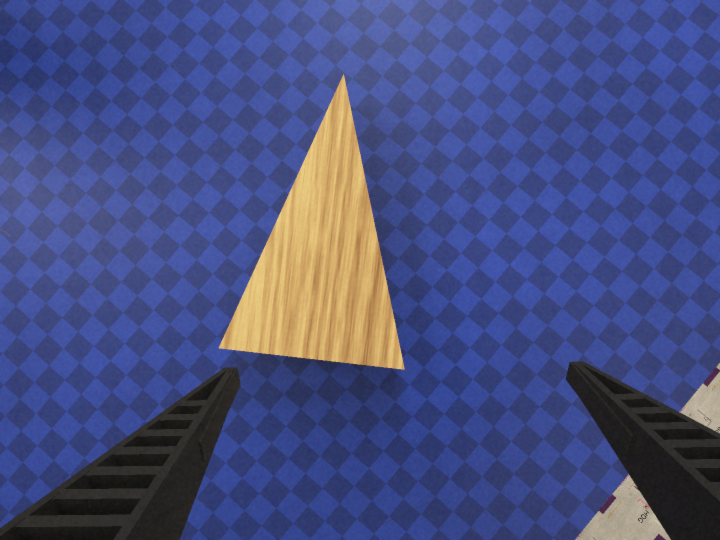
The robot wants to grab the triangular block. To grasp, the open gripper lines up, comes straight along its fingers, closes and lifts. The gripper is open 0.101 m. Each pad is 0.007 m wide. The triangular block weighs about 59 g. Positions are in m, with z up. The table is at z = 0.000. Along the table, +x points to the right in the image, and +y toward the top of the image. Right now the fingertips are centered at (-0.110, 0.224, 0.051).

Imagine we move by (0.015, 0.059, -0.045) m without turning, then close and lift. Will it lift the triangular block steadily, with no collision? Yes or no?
No

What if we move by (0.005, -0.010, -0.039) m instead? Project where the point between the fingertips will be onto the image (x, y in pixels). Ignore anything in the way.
(404, 376)

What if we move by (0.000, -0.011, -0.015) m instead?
(398, 394)

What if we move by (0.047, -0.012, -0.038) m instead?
(509, 382)
